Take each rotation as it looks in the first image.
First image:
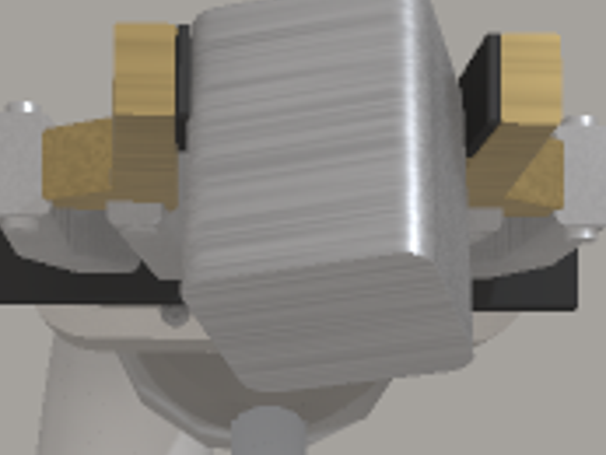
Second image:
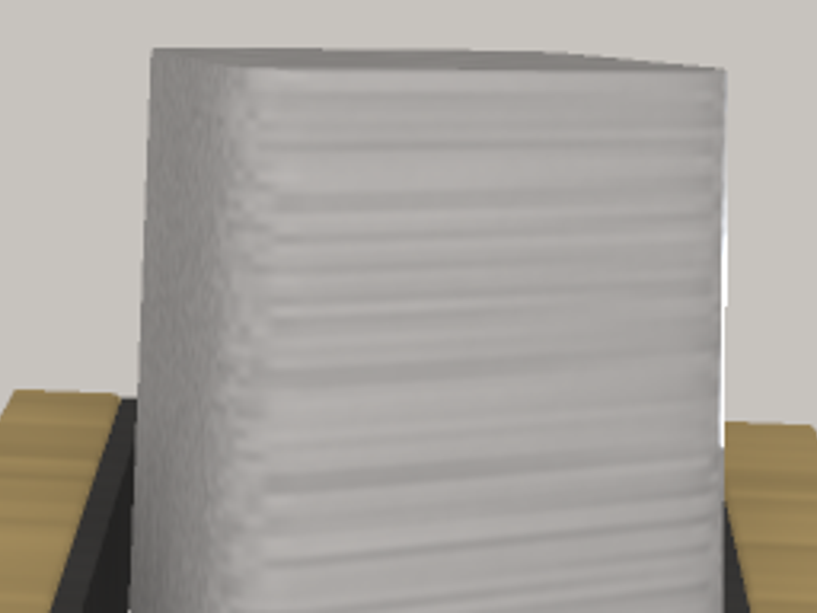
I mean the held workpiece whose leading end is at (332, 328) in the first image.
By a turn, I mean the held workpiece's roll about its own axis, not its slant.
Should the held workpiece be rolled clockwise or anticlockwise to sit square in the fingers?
clockwise
